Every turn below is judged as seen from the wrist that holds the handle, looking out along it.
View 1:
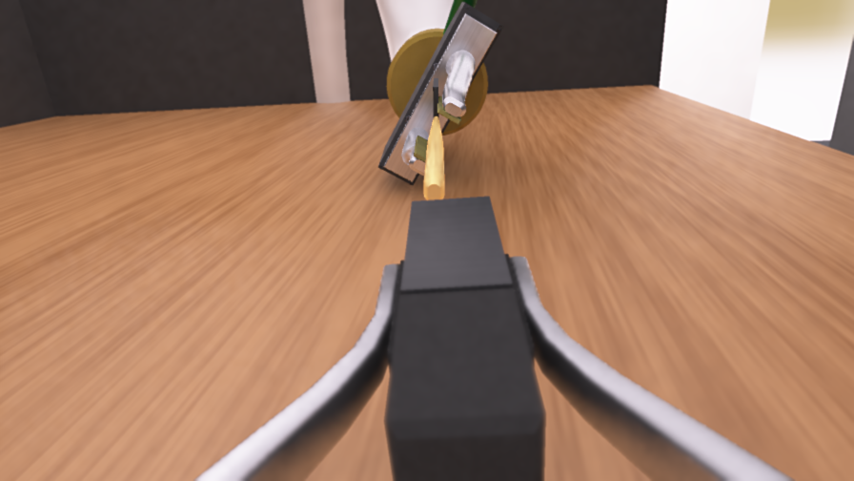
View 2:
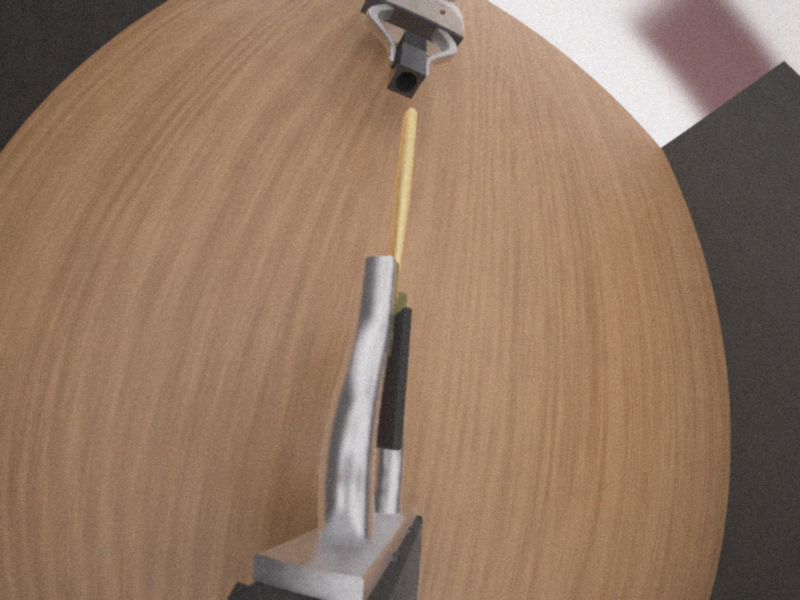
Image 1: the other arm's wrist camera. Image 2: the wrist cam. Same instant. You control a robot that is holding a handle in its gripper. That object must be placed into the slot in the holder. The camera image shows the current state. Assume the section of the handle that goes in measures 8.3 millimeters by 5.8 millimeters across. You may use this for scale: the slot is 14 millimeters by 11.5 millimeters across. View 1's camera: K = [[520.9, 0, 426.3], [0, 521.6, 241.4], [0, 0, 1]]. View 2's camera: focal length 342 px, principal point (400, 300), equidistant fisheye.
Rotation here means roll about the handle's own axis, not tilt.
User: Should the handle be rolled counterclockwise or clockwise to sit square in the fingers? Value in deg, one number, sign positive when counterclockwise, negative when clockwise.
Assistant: +30
